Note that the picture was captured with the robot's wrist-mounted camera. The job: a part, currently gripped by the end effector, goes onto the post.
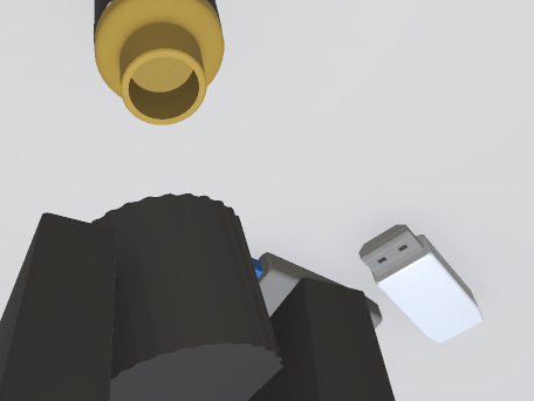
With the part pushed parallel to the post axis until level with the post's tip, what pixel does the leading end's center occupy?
(143, 77)

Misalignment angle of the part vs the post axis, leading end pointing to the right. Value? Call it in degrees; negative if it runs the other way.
-7

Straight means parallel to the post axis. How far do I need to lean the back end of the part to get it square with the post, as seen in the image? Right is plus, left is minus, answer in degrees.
-7°

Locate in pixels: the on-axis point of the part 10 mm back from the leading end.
(172, 315)

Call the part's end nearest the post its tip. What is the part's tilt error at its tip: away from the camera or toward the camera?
The tip is off by 18° toward the camera.

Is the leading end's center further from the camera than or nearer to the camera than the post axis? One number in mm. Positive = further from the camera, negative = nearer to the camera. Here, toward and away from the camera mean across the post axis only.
-2.6

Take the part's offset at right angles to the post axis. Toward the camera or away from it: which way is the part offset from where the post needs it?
Toward

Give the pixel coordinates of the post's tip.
(163, 88)

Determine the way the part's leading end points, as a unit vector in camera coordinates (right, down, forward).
[-0.19, -0.84, 0.51]

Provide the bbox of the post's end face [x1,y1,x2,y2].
[120, 49, 206, 125]

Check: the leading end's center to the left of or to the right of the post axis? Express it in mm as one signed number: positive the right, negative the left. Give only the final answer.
-3.2

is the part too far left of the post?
yes

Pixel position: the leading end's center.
(156, 246)

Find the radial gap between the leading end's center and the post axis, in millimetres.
4.1
